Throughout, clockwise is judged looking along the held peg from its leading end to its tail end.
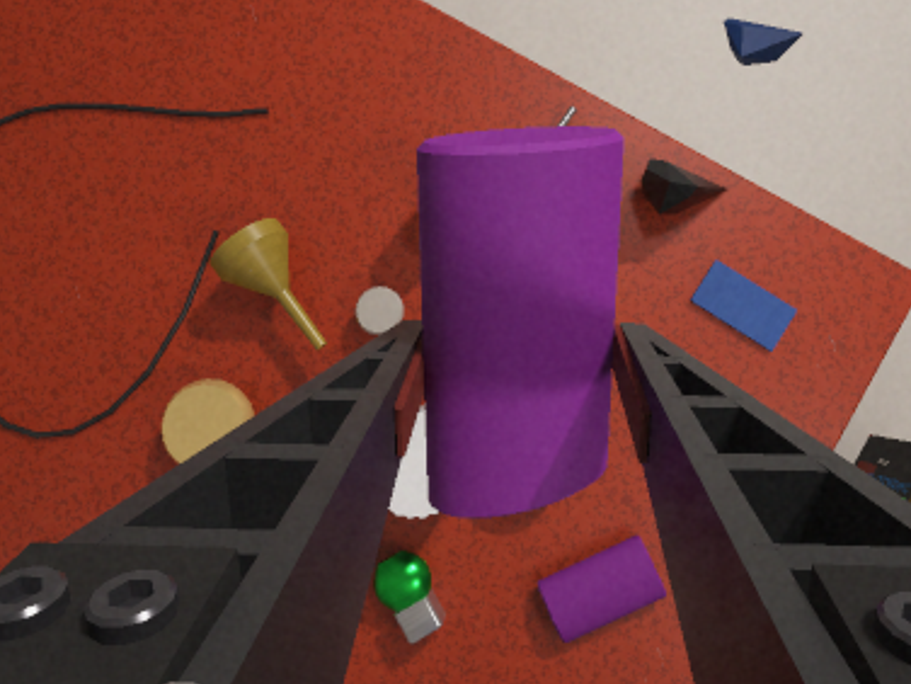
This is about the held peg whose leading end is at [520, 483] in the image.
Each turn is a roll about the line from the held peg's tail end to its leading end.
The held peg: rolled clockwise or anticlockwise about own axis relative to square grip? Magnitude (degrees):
clockwise, 30 deg
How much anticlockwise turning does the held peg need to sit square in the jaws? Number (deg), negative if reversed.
30
